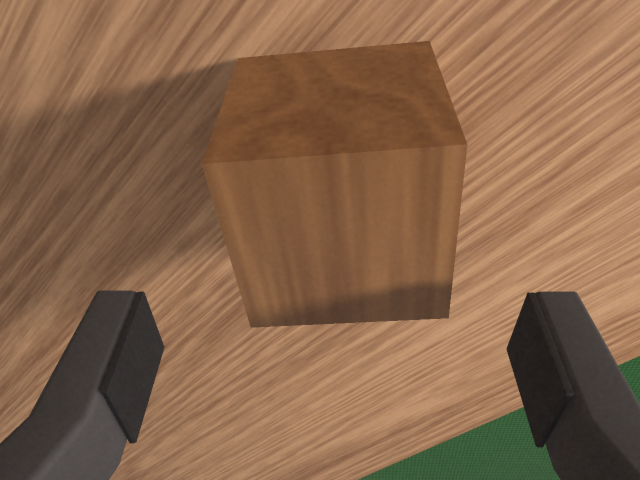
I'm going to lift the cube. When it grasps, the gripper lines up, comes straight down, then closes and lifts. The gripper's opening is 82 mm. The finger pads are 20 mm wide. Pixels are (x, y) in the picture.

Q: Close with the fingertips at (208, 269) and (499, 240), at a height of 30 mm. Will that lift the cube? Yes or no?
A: Yes
